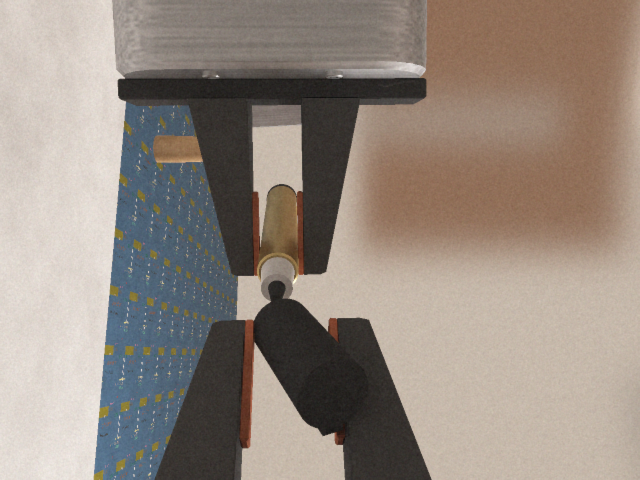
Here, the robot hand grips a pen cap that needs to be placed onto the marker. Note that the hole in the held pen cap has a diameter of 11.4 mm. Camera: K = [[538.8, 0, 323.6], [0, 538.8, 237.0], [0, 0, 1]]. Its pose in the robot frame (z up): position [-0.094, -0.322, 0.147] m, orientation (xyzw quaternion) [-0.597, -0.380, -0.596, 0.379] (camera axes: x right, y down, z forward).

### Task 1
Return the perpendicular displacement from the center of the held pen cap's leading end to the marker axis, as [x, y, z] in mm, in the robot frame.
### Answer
[3.8, -0.3, -1.8]
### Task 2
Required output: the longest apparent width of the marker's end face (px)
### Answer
11
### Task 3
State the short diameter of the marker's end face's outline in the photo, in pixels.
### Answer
10
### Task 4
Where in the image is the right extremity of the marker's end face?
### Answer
[281, 300]
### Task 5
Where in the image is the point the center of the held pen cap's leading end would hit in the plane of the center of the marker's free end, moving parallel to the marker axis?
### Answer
[282, 287]
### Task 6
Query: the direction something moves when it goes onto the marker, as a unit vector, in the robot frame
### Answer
[0.06, 1.00, -0.06]
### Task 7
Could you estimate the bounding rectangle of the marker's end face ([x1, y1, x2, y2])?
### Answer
[270, 295, 281, 304]
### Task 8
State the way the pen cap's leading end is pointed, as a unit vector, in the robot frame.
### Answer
[0.15, 0.91, -0.38]
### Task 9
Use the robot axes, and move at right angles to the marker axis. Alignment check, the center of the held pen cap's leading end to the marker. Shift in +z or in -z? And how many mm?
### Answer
1.8 mm -z
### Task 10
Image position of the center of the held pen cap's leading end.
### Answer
[281, 326]
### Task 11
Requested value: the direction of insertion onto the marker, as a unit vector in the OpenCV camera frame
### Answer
[-0.06, -0.37, 0.93]
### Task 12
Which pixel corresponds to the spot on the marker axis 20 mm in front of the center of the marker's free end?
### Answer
[273, 340]
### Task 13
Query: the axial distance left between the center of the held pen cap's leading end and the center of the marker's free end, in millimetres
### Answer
20.2
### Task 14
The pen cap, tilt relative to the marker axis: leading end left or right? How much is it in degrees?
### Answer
18.7° left
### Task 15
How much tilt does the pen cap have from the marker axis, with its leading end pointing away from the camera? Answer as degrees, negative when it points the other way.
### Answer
+6.9
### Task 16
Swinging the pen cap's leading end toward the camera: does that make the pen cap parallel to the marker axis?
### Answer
Yes
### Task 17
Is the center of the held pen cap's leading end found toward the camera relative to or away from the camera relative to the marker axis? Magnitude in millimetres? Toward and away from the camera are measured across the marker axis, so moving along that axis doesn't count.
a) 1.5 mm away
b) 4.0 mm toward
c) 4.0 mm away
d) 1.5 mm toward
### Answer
b
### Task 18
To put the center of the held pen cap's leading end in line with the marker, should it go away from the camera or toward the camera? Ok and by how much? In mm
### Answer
4.0 mm away
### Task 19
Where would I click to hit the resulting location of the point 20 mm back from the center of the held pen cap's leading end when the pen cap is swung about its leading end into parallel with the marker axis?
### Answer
[279, 379]
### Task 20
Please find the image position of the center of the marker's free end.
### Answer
[276, 300]
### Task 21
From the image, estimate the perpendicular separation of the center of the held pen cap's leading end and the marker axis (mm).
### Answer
4.3
